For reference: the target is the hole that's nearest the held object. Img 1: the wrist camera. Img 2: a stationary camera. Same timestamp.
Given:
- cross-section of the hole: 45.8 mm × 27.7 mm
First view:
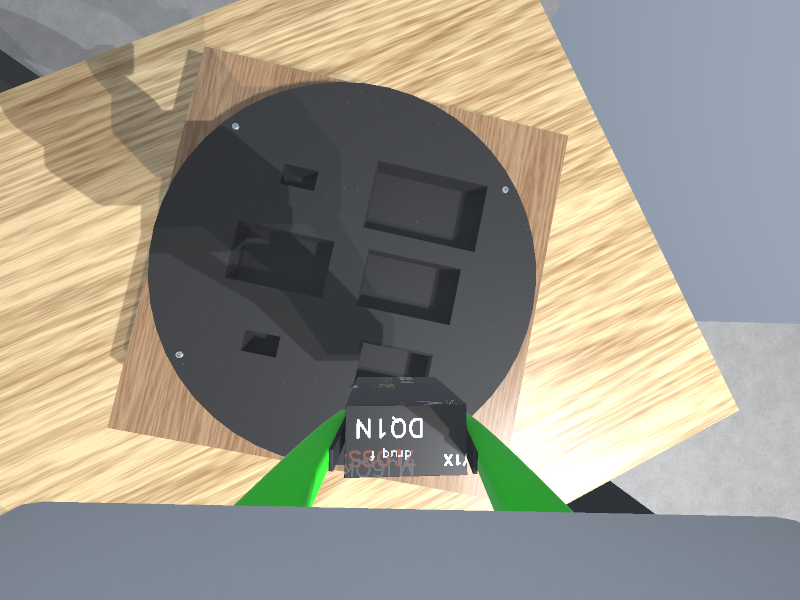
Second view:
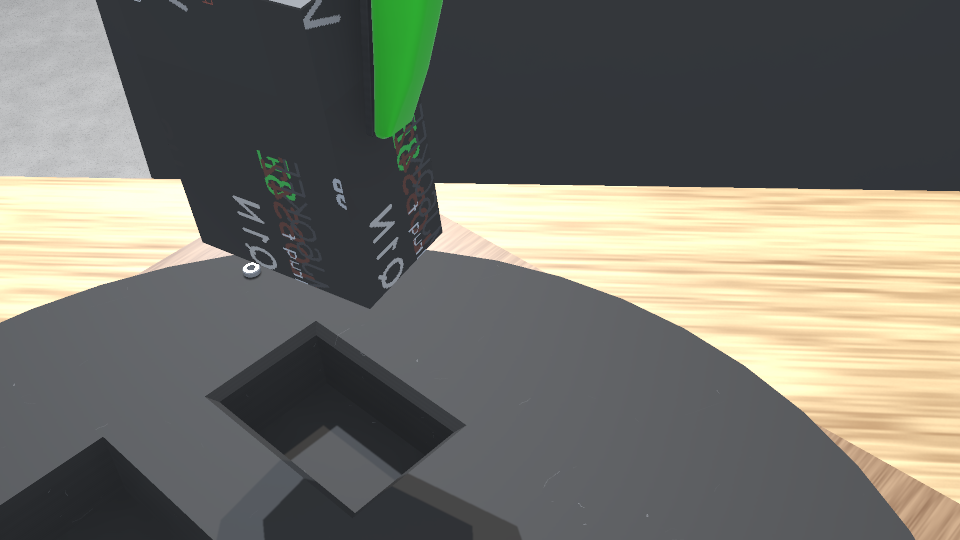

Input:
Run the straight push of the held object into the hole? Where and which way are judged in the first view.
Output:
Not yet. Swing the held object's rear end 3° toward the bottom of the picture, pivoting on its leading end. Twist it 11° clockwise, as seen from its rear end. Move the held object 8.2 mm toward the top of the picture. Then guide it straight in.
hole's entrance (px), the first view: (391, 370)
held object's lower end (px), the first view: (396, 399)
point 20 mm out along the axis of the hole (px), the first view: (392, 376)
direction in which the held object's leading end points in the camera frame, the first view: [-0.07, 0.08, 0.99]
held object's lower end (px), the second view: (321, 238)
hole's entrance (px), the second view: (332, 410)
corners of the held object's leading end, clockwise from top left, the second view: (202, 243), (279, 176), (442, 233), (370, 310)
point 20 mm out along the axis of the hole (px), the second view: (317, 343)
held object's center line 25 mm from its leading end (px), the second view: (295, 134)
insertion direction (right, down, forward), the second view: [0.06, 0.76, 0.64]
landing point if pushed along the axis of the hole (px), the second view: (351, 384)
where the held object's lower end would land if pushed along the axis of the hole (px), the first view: (393, 382)
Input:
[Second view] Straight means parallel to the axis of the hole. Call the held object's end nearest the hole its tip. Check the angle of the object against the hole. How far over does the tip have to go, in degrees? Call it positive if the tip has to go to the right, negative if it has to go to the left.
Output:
-2°
